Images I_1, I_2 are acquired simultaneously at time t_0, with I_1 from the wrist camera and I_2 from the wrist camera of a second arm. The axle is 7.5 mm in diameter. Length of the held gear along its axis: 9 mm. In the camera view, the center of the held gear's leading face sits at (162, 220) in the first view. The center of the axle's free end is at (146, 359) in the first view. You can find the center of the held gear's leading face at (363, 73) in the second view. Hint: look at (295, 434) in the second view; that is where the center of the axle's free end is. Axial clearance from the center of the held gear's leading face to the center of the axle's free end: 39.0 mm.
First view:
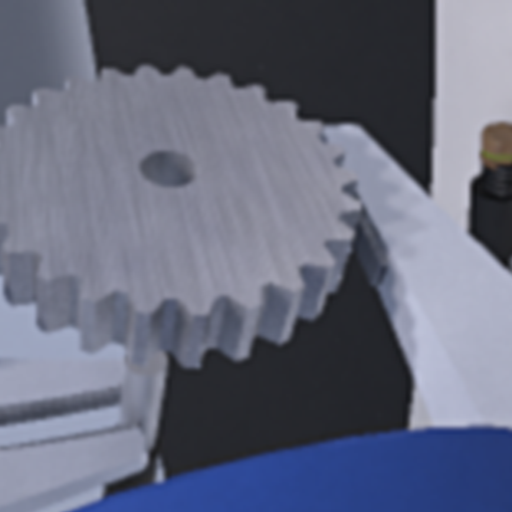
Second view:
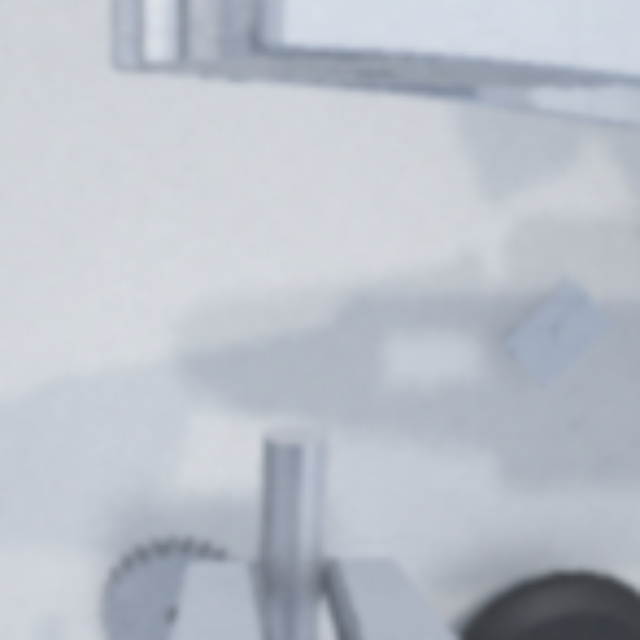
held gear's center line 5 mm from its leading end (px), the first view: (166, 193)
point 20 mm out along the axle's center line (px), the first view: (155, 282)
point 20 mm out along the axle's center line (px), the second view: (300, 252)
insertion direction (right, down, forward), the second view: [-0.01, 0.96, 0.27]
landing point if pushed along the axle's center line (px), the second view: (352, 437)
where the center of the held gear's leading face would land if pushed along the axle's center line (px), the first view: (142, 387)
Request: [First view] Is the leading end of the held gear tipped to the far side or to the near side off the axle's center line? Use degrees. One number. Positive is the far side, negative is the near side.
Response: 0
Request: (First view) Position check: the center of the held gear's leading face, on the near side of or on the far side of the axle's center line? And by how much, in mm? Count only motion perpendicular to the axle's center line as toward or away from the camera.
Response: 6.2 mm to the near side
